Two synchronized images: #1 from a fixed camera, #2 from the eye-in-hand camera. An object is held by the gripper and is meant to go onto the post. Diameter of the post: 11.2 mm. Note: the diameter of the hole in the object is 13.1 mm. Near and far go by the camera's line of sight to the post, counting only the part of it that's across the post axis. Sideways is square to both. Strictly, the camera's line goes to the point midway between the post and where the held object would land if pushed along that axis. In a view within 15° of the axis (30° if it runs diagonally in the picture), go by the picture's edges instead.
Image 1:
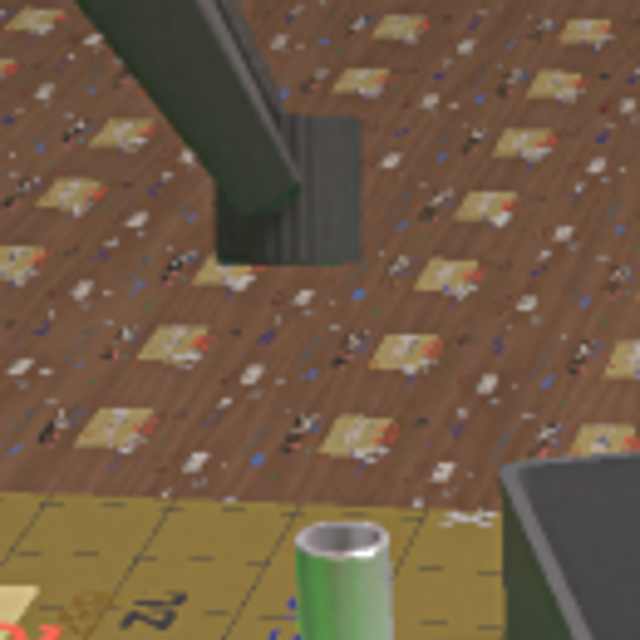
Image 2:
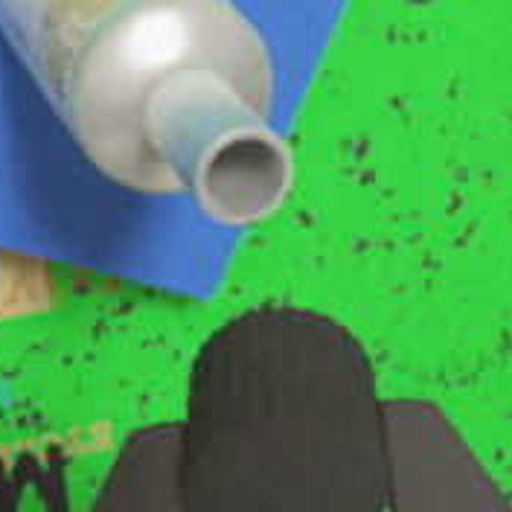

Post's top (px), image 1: (341, 537)
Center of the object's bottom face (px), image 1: (288, 263)
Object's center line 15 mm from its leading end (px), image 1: (286, 129)
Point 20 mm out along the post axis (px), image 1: (333, 374)
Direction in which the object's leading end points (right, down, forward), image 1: [0.01, 0.98, 0.20]
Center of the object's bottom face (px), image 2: (281, 384)
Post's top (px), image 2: (245, 178)
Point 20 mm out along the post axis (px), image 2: (316, 259)
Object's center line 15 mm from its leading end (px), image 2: (287, 487)
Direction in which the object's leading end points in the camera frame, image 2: [-0.02, -0.53, 0.85]
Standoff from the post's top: 30.3 mm
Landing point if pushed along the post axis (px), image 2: (179, 242)
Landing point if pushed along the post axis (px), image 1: (302, 511)

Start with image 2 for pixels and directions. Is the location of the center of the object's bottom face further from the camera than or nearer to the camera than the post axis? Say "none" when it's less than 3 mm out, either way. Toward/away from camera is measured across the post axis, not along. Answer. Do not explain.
none

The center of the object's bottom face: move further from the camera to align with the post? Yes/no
No

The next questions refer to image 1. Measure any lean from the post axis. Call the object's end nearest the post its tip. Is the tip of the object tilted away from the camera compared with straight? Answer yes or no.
no

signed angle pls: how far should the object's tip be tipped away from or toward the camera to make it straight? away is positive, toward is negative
+19°

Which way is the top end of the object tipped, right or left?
It's tipped right.

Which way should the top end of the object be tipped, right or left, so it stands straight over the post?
It should be tipped left.
